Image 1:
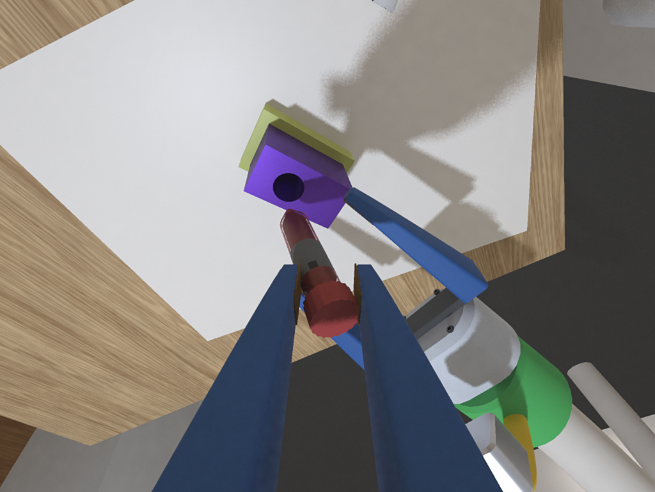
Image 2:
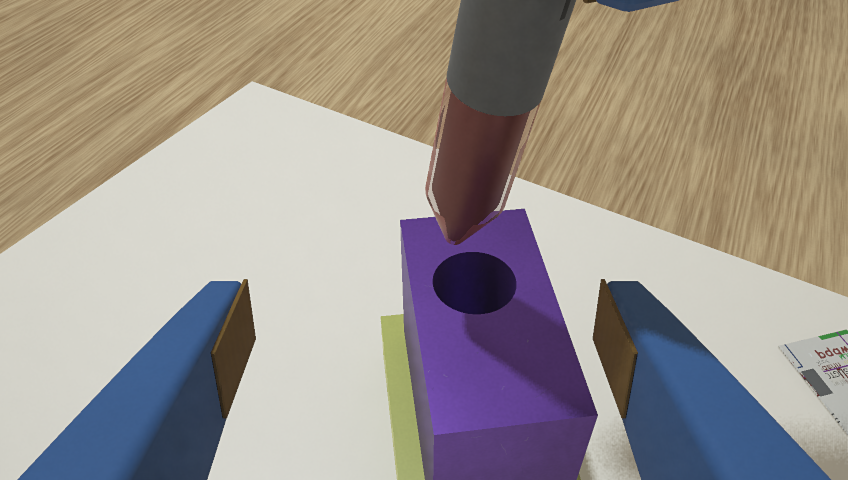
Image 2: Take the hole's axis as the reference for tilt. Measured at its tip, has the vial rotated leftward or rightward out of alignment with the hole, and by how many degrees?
Leftward, 8.0°
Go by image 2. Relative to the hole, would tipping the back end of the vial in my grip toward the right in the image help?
No
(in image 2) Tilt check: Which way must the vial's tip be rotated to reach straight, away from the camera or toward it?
The tip must be rotated 7.7° toward the camera.
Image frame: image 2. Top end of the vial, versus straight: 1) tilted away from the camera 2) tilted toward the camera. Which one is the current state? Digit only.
2
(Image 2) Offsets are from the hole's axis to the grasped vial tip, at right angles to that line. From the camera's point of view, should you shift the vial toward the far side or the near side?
The far side
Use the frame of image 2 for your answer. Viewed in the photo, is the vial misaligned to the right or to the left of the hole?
Left
